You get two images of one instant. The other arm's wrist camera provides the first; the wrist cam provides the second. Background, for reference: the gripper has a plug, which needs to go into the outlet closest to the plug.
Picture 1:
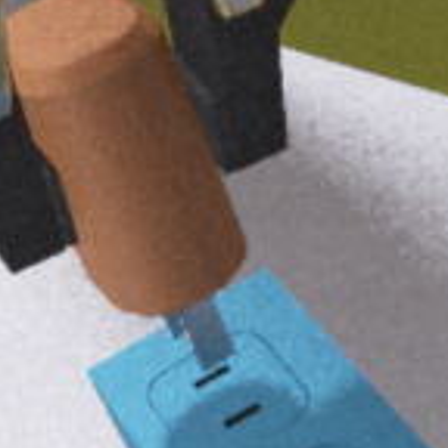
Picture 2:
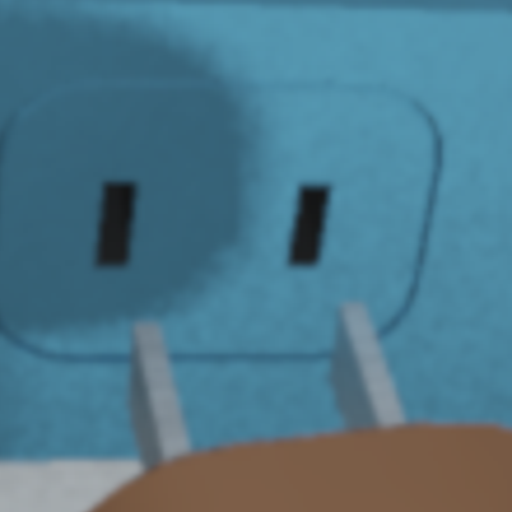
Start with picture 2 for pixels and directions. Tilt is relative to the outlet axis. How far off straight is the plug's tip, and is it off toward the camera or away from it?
3°, toward the camera
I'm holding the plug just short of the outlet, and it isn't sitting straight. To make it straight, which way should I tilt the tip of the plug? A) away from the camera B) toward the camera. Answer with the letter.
A
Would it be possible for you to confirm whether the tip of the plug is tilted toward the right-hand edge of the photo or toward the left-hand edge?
It is tilted toward the left-hand edge.
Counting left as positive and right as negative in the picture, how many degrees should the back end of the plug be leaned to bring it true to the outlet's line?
5°
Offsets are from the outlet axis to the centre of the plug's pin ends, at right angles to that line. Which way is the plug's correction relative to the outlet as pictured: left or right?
Left
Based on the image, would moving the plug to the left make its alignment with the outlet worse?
No
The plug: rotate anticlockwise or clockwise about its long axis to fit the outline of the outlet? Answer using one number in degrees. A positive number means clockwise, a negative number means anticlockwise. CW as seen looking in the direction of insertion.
+2
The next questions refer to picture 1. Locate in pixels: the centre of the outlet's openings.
(226, 395)
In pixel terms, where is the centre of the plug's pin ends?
(204, 346)
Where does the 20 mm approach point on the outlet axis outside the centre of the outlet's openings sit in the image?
(189, 312)
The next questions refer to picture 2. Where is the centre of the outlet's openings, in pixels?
(213, 226)
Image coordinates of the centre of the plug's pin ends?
(244, 347)
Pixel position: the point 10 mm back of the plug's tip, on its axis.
(279, 469)
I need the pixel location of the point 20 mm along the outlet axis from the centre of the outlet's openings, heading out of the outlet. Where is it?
(245, 448)
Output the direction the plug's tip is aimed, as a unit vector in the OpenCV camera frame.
[-0.28, -0.52, 0.81]
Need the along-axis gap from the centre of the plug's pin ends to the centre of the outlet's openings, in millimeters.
11.4 mm
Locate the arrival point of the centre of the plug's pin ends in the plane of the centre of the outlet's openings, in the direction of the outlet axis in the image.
(226, 226)
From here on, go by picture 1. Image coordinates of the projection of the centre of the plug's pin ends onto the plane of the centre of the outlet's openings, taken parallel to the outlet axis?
(225, 393)
